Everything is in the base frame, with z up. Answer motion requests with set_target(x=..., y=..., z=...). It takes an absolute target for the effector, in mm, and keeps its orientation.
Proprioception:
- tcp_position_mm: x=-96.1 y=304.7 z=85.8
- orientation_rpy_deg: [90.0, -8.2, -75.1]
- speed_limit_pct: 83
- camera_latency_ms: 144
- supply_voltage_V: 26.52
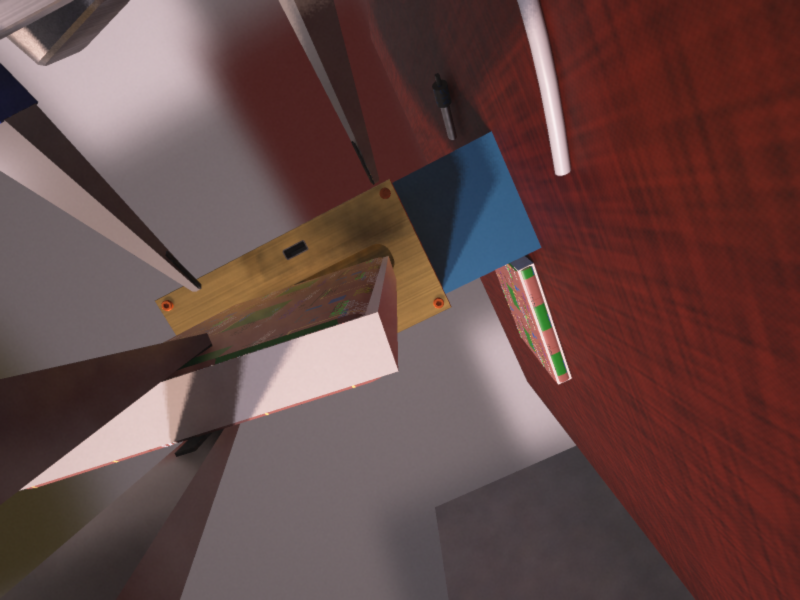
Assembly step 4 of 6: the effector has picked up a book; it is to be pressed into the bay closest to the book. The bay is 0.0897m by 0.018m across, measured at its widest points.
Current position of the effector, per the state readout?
x=-96.1 y=304.7 z=85.8
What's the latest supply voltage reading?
26.52 V
